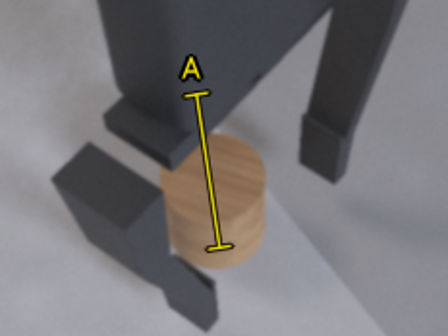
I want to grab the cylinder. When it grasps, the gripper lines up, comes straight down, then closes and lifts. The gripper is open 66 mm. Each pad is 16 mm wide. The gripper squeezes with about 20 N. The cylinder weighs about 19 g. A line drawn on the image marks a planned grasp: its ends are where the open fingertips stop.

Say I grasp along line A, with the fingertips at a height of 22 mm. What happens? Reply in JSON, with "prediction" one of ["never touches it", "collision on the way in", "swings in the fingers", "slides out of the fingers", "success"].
{"prediction": "success"}
